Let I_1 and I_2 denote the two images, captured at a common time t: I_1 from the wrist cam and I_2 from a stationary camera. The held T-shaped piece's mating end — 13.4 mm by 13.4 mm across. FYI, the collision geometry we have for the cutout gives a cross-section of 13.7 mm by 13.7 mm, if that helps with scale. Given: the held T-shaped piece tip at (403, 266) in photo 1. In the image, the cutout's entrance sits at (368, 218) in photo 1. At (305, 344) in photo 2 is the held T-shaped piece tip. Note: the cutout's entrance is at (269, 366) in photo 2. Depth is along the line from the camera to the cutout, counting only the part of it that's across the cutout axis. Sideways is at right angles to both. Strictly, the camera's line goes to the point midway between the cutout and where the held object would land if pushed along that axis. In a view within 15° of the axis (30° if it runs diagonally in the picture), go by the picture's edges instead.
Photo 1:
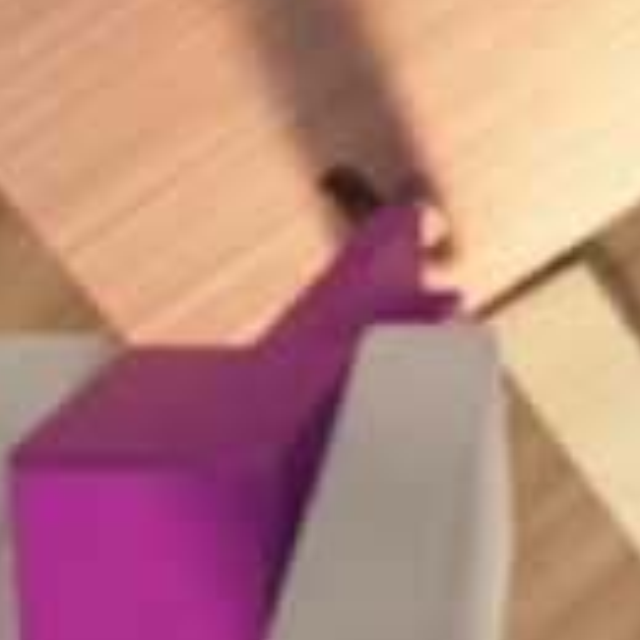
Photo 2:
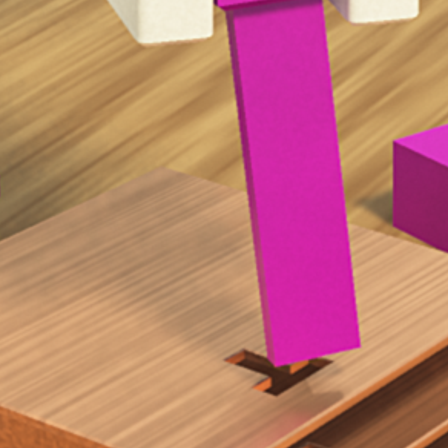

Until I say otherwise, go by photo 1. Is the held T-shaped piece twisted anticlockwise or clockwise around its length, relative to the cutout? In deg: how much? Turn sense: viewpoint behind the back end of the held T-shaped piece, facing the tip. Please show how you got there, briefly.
Across its tip, its midline runs from (343, 266) to (463, 266)
Matched to the cutout, that would run from (355, 299) to (452, 233)
So it's rolled about 34° clockwise
So: clockwise, 34°
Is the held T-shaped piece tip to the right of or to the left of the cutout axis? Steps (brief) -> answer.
Tip at (403, 266), cutout at (368, 218)
Gap along the axis ≈ 4.8 mm
Pushed straight in, it lands at (410, 248)
Its miss has a component of 50.6 px to the right
Scale that way ≈ 8.87 px/mm
Offset = 50.6 / 8.87 = 5.7 mm
So: right
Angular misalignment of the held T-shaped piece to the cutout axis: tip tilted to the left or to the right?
right
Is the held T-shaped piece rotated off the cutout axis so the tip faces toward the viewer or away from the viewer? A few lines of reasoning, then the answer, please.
Tip at (403, 266)
50 mm back along its center line: (272, 432)
If it were straight, that would be at (309, 519)
The difference has a component of 63.2 px toward the viewer
At about 10.67 px/mm, that's 63.2 / 10.67 = 5.9 mm
Its back end leans asin(5.9 / 50) = 7° that way, so its tip points away from the viewer
So: away
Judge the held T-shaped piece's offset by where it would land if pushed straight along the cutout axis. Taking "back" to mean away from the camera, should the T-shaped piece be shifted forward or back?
forward
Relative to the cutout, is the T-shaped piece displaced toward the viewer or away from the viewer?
Away from the viewer
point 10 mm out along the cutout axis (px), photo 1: (351, 254)
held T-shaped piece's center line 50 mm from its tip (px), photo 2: (267, 25)
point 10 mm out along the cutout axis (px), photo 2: (268, 307)
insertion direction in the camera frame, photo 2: [-0.04, 0.92, 0.39]
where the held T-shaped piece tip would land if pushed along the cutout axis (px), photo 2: (305, 372)
